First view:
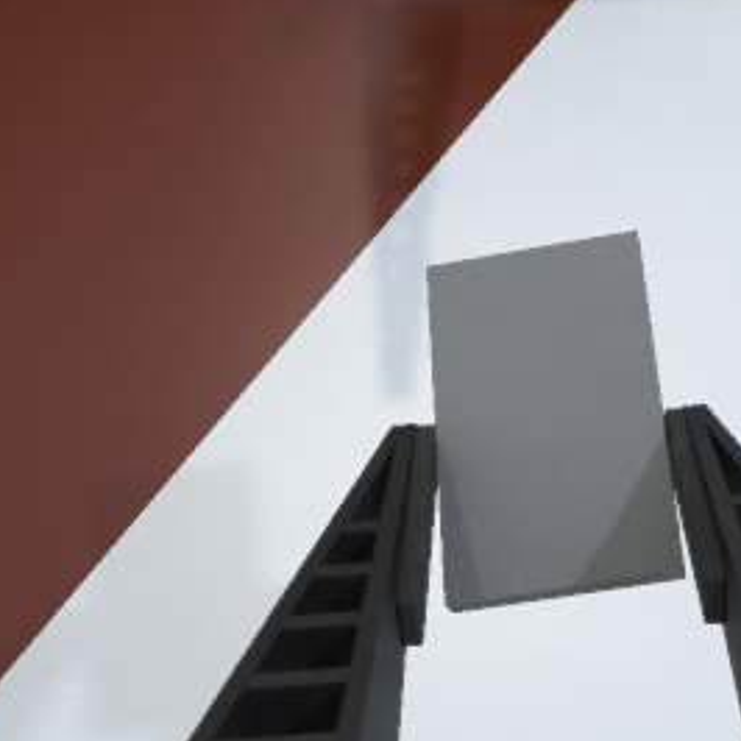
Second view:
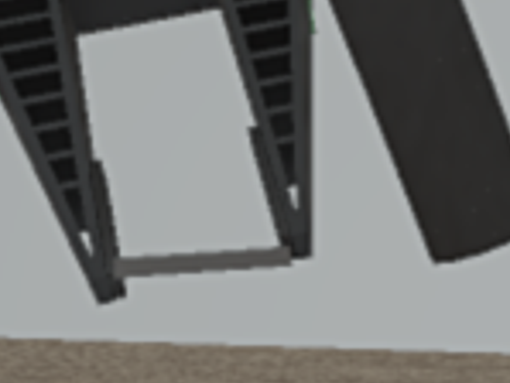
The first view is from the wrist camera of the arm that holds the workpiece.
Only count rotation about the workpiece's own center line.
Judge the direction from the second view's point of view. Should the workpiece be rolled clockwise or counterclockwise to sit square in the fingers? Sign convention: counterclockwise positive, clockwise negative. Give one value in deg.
9
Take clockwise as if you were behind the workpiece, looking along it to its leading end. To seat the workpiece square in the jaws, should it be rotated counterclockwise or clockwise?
clockwise
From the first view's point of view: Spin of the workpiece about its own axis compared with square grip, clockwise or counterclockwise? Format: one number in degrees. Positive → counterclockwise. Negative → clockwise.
9
